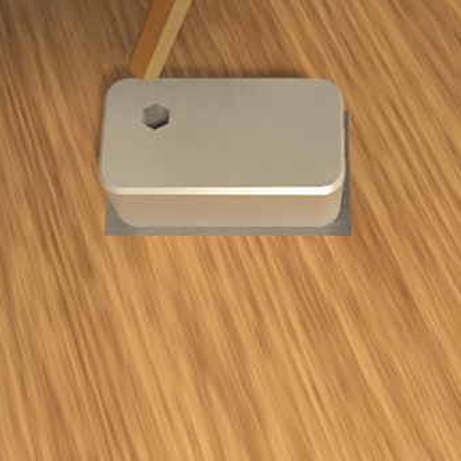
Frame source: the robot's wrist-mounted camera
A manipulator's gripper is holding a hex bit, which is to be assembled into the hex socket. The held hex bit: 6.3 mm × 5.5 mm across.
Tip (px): x=142, y=69
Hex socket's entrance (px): x=155, y=116
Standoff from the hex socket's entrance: 11 mm
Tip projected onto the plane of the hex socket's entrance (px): x=156, y=110
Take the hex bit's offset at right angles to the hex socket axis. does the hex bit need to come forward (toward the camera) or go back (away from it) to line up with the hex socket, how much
forward, 1 mm
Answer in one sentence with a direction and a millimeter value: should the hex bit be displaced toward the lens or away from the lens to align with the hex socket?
It should be displaced 1 mm toward the lens.
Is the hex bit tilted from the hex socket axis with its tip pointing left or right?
Left
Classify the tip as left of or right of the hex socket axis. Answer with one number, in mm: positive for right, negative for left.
0
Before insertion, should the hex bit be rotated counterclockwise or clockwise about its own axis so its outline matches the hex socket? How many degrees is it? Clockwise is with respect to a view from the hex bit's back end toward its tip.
0 degrees
